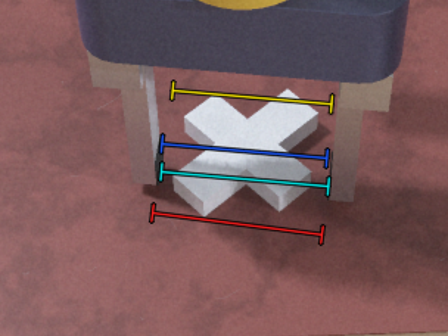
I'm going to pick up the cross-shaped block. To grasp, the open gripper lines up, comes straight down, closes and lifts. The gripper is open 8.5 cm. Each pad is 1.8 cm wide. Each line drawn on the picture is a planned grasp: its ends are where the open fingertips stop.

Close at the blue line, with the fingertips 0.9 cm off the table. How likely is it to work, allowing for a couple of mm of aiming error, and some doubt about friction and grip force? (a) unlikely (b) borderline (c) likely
c
